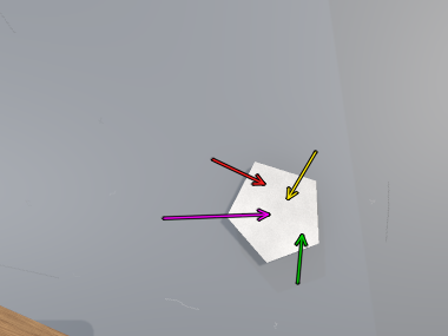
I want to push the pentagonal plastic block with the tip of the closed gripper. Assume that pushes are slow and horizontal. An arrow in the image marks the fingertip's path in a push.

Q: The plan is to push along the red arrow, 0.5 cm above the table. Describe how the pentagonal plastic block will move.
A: It slides, and turns clockwise by about 20° (seen from above).
